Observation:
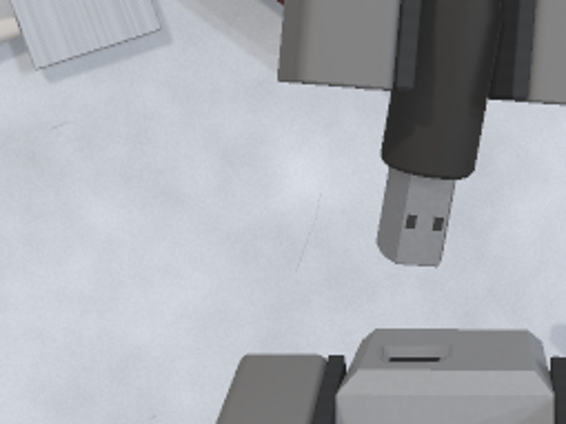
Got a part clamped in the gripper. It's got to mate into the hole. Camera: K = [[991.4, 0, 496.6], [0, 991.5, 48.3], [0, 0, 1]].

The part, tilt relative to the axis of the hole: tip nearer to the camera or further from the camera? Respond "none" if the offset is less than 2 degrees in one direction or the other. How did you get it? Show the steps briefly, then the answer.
If it were straight, the part would be seen about 80° from end-on
It's seen about 72° from end-on
Its rear end leans 80 - 72 = 8° nearer to the camera, so its tip points further from the camera
Final answer: Further

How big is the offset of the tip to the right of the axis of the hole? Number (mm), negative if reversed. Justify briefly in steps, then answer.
Tip at (410, 256), hole at (414, 353)
Gap along the axis ≈ 11.9 mm
Pushed straight in, it lands at (409, 348)
Its miss has a component of 5.1 px to the left
Scale that way ≈ 7.83 px/mm
Offset = 5.1 / 7.83 = 0.7 mm
Final answer: -0.7

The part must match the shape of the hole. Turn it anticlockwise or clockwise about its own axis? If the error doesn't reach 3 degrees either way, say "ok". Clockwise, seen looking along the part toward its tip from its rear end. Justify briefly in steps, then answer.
Across its tip, its midline runs from (380, 254) to (440, 258)
Matched to the hole, that would run from (380, 250) to (441, 261)
So it's rolled about 18° anticlockwise
Final answer: Clockwise

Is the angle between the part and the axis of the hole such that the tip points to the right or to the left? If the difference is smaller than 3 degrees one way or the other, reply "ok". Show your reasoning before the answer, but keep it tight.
Tip at (410, 256)
30 mm back along its center line: (450, 29)
If it were straight, that would be at (413, 25)
The difference has a component of 36.6 px to the right
At about 7.78 px/mm, that's 36.6 / 7.78 = 4.7 mm
Its rear end leans asin(4.7 / 30) = 9° that way, so its tip points to the left
Final answer: Left
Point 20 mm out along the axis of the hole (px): (416, 195)
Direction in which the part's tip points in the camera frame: [-0.18, 0.98, 0.10]
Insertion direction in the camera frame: [-0.01, 1.00, -0.03]
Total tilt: 12 degrees
